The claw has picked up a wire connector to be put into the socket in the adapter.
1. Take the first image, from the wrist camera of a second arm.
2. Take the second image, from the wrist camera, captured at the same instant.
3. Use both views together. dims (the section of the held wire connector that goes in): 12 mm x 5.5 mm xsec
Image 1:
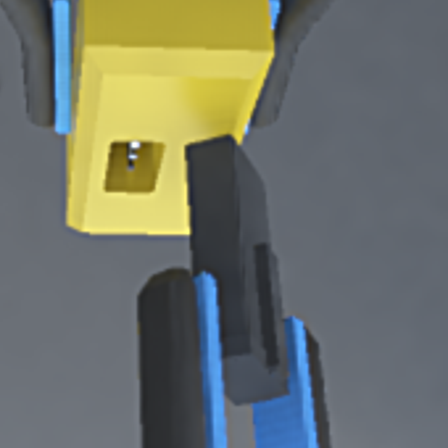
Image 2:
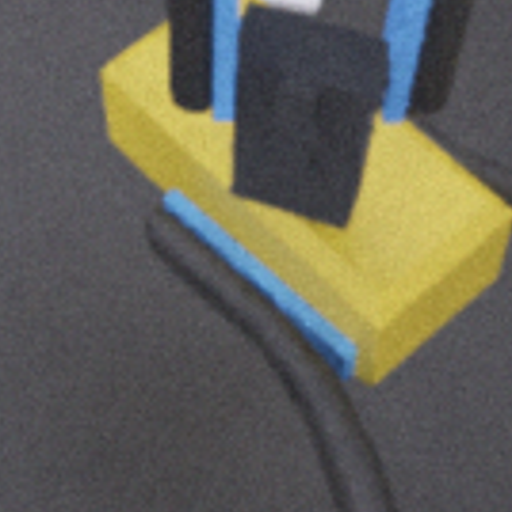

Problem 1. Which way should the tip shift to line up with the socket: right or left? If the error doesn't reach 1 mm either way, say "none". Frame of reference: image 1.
Left

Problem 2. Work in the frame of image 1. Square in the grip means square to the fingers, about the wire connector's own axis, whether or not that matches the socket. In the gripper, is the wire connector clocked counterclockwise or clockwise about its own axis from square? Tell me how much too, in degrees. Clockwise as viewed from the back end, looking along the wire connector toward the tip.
Clockwise, 19°

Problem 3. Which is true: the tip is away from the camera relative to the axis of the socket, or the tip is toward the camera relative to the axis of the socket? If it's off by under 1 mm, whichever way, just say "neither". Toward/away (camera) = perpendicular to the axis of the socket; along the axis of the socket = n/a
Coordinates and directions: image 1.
Toward

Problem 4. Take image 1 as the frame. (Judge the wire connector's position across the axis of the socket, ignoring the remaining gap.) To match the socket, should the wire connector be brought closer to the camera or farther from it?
Farther

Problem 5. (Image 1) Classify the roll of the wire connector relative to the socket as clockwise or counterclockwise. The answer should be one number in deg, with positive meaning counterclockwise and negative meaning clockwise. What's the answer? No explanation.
28

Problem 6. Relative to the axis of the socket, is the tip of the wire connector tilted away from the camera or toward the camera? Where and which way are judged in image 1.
Away

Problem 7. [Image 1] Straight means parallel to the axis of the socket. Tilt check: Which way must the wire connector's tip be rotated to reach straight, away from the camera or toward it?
The tip must be rotated 3° toward the camera.
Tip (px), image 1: (225, 163)
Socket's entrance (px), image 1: (133, 168)
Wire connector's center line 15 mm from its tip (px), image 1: (235, 288)
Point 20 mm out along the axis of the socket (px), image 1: (137, 331)
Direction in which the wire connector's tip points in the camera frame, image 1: [0.00, -0.85, 0.52]
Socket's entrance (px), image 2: (314, 109)
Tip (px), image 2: (295, 191)
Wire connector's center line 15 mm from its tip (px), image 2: (305, 111)
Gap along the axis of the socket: 2.9 mm
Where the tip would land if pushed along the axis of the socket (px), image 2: (294, 205)
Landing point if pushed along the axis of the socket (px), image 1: (223, 140)

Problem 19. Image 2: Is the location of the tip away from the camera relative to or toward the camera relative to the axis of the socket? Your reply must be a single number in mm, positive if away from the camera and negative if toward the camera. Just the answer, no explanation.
-11.7

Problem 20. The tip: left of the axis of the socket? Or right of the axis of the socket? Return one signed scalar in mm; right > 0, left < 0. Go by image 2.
-1.4
